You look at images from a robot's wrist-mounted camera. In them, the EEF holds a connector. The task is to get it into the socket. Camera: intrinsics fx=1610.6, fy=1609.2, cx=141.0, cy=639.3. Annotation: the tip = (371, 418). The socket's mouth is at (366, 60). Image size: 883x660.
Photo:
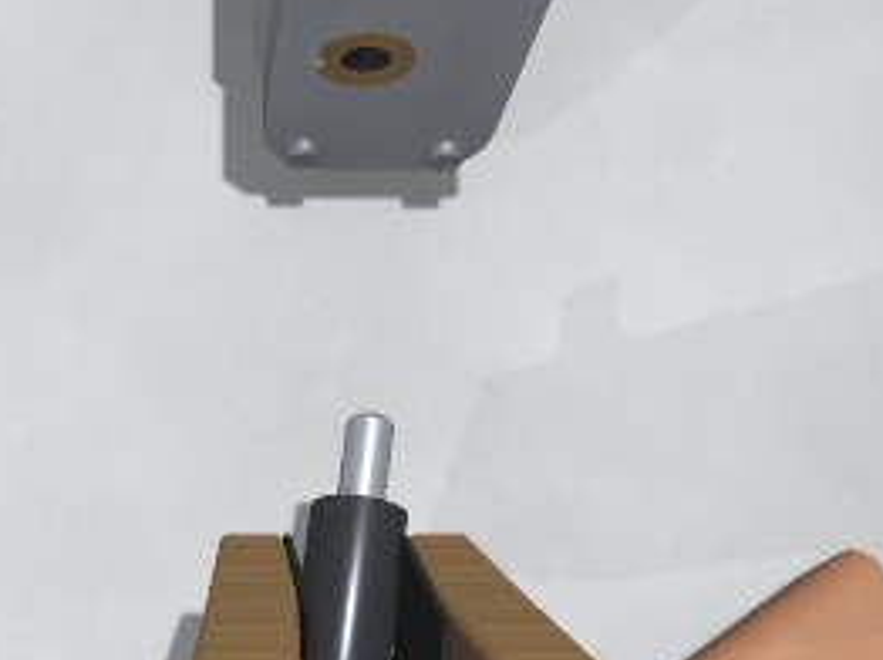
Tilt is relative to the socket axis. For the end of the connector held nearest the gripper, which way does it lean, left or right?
left

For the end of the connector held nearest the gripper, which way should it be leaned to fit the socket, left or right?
right
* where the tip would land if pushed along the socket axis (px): (366, 65)
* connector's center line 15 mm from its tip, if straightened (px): (373, 545)
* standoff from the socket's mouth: 44 mm

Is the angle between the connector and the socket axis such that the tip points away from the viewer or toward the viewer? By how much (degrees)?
2° away

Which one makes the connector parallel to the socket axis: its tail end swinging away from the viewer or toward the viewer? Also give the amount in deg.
2° away
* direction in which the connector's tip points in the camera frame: [0.15, -0.97, 0.19]
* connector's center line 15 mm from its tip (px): (354, 543)
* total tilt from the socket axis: 8°
